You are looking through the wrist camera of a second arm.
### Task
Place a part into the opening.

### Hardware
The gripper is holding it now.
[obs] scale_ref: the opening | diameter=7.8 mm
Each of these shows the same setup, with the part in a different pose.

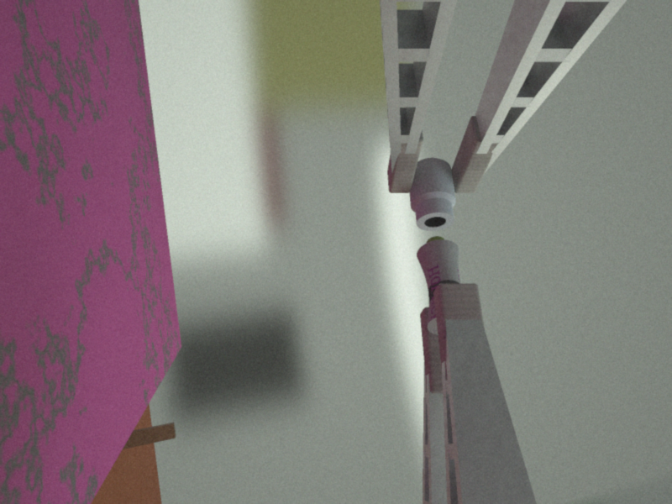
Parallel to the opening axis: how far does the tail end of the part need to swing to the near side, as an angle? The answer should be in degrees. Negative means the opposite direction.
-12

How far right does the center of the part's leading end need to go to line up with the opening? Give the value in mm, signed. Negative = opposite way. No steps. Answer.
0.7

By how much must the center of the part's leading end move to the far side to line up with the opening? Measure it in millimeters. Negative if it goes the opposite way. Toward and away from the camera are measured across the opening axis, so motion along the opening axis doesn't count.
-2.7
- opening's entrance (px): (435, 222)
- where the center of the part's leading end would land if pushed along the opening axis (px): (433, 225)
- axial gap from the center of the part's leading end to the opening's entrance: 6.6 mm

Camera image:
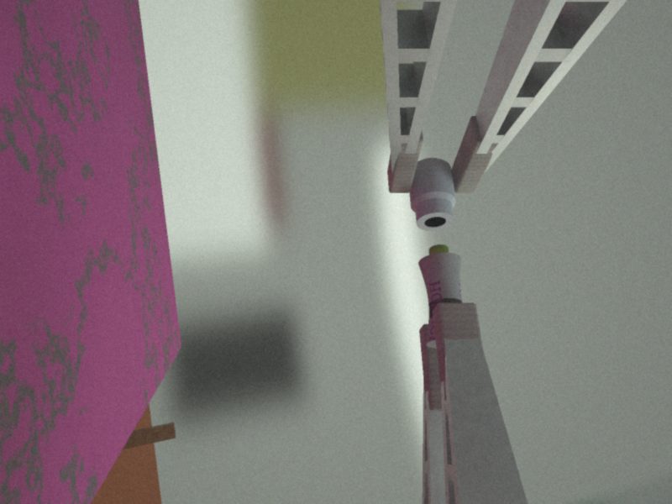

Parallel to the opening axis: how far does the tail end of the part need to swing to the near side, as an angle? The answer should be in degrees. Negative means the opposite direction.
0

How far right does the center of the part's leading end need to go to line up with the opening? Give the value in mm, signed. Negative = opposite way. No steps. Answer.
0.0

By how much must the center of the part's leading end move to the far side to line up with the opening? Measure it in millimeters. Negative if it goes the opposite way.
0.0
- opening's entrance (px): (435, 222)
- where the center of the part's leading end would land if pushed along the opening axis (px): (435, 222)
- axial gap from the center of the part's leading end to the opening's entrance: 10.7 mm

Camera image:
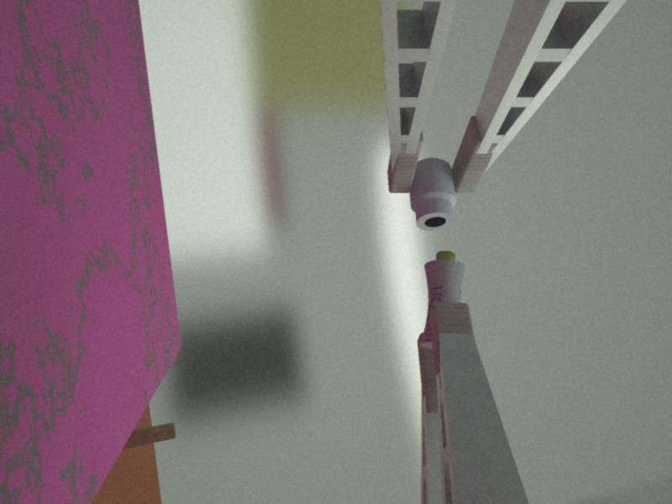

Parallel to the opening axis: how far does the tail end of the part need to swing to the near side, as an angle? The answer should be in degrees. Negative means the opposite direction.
1

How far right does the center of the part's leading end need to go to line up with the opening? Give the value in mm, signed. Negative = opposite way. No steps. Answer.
-2.2

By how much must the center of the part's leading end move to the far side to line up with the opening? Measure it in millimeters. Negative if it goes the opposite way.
-6.0
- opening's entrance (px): (435, 222)
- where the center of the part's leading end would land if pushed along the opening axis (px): (442, 229)
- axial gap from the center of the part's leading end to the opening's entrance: 10.4 mm

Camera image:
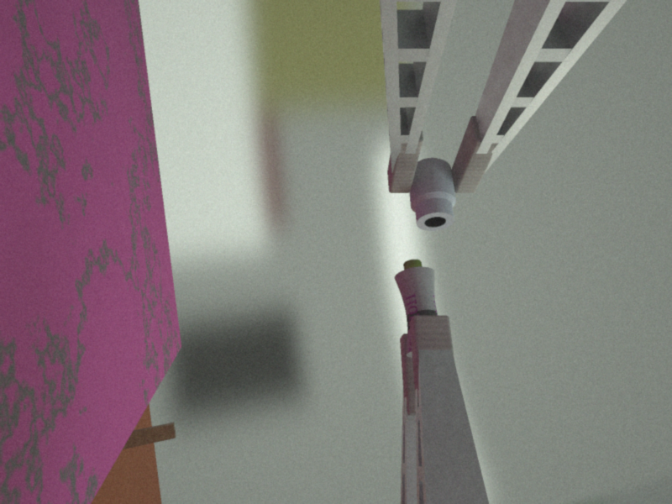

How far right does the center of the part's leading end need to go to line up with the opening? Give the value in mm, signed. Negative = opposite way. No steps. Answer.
9.8

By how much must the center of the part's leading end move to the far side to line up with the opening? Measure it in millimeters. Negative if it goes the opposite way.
-8.4
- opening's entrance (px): (435, 222)
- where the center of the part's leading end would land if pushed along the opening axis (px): (409, 235)
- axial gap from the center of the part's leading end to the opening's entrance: 11.4 mm

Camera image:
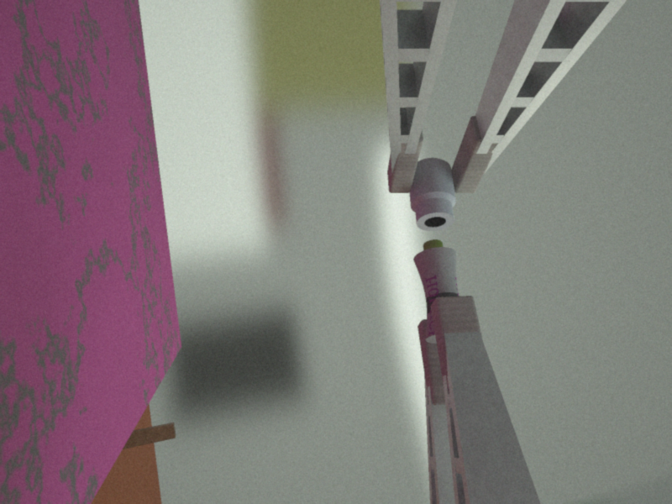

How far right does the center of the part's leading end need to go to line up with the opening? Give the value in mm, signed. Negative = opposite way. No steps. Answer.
1.8

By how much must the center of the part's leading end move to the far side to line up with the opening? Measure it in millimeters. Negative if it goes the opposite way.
0.9
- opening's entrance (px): (435, 222)
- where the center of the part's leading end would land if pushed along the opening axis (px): (430, 221)
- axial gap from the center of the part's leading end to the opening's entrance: 9.0 mm
